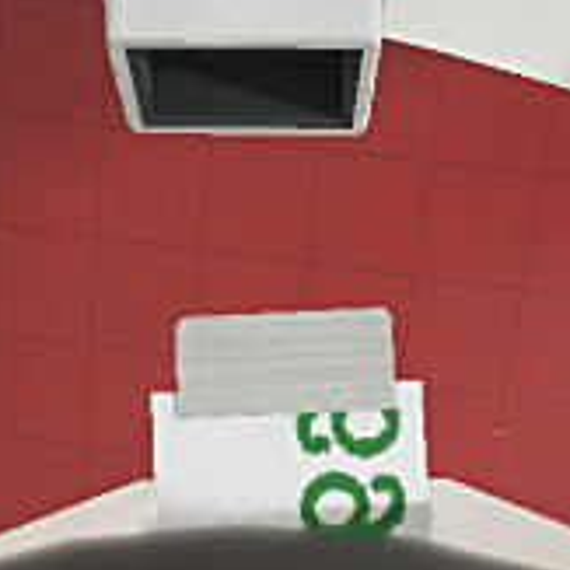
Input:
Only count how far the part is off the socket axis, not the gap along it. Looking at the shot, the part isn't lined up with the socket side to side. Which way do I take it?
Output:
Left

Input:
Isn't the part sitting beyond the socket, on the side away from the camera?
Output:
Yes

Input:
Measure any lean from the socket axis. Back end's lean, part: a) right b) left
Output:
a
